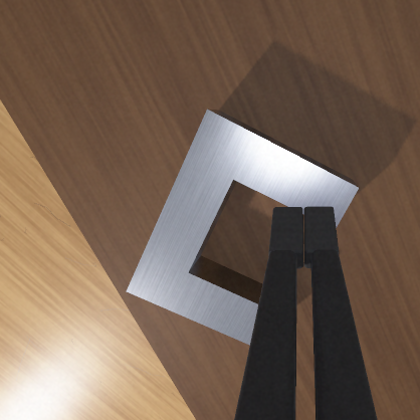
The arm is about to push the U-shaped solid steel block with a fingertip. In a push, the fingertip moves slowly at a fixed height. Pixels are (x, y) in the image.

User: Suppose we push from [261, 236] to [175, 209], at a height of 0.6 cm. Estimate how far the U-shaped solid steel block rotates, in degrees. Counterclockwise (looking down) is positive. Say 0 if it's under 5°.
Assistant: 0
